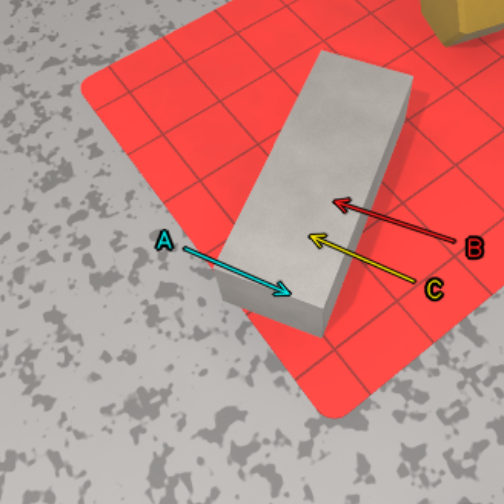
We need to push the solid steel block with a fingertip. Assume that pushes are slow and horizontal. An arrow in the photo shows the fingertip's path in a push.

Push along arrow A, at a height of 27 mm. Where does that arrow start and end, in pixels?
From [185, 248] to [288, 293]

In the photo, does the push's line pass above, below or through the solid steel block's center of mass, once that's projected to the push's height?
Below it

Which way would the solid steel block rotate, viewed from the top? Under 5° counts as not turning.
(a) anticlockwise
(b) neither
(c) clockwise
a
